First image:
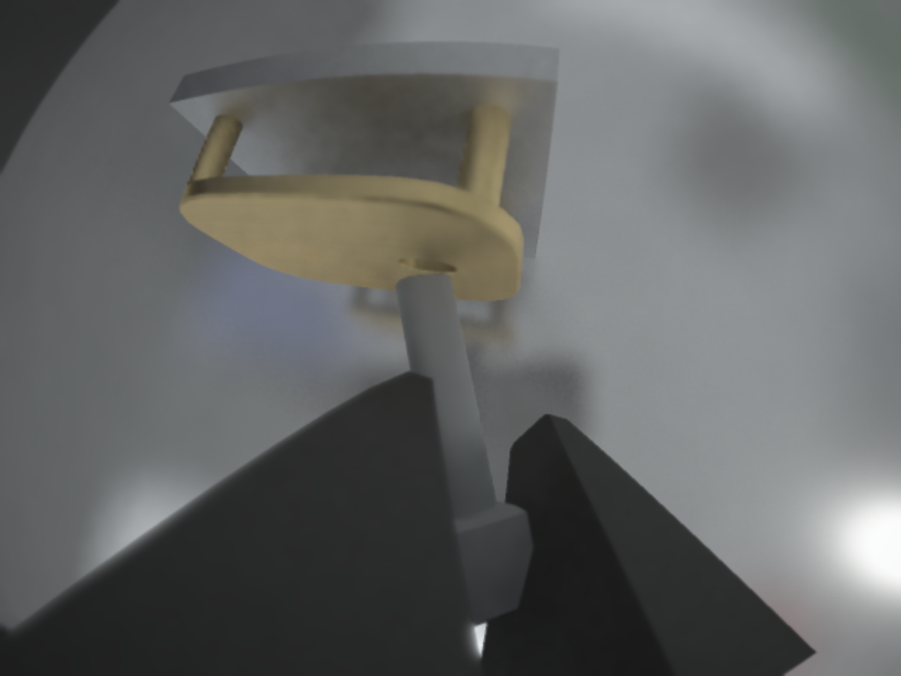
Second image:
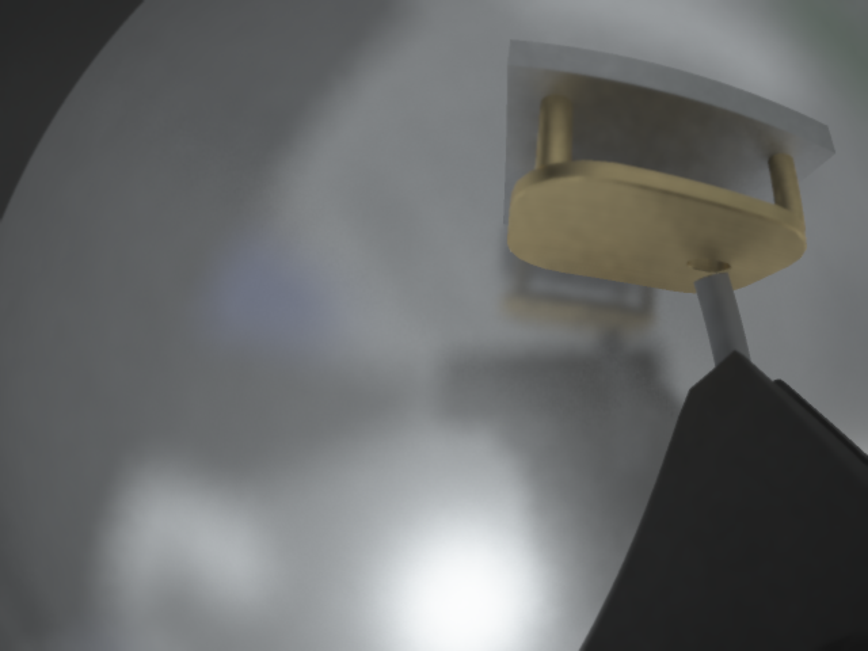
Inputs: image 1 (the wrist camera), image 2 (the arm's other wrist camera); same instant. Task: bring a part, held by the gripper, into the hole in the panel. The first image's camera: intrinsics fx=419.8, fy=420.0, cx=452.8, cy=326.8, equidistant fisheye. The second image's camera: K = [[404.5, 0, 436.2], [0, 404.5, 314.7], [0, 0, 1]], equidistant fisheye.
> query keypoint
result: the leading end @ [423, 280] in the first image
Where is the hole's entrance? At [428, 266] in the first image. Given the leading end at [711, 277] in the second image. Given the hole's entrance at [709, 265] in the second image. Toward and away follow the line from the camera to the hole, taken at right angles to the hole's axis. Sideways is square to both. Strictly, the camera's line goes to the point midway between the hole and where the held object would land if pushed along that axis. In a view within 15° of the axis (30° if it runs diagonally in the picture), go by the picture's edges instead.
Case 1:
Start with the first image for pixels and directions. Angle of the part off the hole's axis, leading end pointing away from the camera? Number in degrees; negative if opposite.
+6
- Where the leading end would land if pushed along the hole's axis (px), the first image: [426, 264]
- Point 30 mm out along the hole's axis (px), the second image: [696, 435]
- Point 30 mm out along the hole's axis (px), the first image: [390, 471]
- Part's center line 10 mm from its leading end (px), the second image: [726, 332]

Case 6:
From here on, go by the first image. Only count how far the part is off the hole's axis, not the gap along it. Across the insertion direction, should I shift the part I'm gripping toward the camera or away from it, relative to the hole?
I should shift it away from the camera.

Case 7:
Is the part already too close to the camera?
Yes

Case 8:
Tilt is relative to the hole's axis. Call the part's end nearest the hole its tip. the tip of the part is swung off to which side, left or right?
left

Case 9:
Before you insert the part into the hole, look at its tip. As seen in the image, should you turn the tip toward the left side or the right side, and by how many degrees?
The right side, 21 degrees
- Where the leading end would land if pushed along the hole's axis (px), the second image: [710, 264]

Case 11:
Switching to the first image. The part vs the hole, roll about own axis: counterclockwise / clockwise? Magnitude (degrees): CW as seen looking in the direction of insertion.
Clockwise, 27°

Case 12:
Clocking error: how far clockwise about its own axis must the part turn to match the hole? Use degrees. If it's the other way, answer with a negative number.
-27
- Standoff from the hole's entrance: 0.0024 m

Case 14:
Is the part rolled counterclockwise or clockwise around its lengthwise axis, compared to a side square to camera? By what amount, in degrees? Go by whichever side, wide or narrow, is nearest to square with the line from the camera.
Clockwise, 18°
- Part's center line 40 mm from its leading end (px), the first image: [478, 557]
